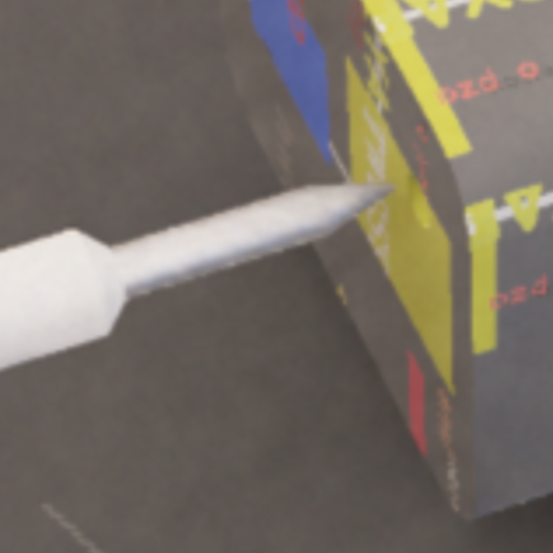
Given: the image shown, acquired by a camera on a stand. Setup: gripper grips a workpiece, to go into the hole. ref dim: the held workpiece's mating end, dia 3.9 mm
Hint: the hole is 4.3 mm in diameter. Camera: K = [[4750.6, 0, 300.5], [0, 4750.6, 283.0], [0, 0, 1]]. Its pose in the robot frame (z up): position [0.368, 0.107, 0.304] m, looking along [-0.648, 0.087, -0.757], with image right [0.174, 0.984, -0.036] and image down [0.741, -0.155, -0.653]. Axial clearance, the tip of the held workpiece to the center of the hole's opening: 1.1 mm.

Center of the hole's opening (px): [418, 200]
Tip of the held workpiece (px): [393, 187]
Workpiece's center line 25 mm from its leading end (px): [78, 286]
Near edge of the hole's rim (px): [424, 198]
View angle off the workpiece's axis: 76 degrees
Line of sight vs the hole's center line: 76 degrees
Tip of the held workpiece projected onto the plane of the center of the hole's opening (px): [406, 182]
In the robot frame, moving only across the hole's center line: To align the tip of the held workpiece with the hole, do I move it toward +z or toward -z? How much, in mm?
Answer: +z, 0.4 mm
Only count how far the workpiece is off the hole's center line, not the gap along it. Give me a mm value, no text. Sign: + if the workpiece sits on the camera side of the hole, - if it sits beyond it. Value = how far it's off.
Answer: -1.7
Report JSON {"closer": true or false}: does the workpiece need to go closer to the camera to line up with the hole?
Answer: {"closer": true}
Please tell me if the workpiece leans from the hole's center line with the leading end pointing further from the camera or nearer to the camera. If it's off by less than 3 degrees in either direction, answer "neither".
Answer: neither
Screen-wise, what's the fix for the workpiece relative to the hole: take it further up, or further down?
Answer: Take it further down on the screen.
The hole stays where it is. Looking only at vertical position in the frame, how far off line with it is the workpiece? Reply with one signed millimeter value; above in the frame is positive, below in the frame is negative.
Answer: +1.5 mm
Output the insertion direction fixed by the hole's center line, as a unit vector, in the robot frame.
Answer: [-0.19, 0.98, 0.00]
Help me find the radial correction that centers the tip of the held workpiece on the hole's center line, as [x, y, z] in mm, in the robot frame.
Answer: [2.3, 0.4, 0.4]
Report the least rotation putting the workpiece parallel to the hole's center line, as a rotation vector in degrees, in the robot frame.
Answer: [0, 0, 0]
